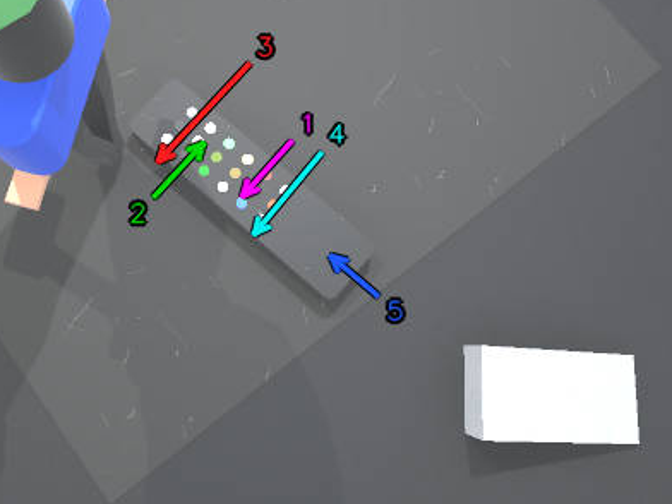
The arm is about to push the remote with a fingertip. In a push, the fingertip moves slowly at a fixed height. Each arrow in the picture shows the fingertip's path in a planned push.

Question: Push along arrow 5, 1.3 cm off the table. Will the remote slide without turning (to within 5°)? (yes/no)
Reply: yes
